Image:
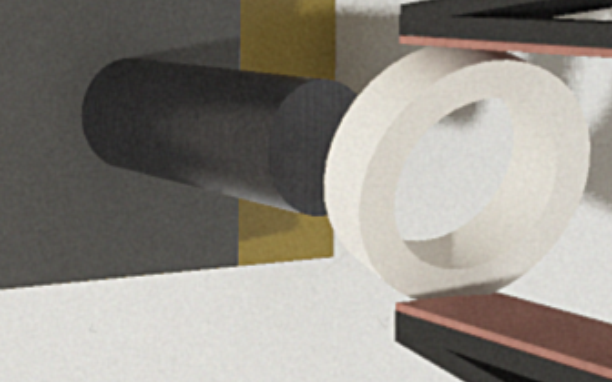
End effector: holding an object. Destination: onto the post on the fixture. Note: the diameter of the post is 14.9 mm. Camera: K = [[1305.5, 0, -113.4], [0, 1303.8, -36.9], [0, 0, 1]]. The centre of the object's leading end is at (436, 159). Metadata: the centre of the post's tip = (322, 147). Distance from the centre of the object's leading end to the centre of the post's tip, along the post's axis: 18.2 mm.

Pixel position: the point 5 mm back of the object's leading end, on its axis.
(471, 181)
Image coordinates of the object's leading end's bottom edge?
(393, 272)
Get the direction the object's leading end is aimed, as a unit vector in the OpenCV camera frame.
[-0.25, -0.27, 0.93]
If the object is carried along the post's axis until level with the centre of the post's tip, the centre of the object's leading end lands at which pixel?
(304, 136)
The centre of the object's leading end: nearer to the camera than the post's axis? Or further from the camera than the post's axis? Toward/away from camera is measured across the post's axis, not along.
Nearer
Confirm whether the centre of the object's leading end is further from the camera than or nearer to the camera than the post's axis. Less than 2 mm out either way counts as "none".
Nearer
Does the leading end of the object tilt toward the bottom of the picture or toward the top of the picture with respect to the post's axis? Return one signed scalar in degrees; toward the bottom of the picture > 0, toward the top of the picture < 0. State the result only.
-17
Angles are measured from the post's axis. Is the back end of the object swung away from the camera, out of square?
No
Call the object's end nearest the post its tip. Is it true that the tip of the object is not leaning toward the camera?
Yes
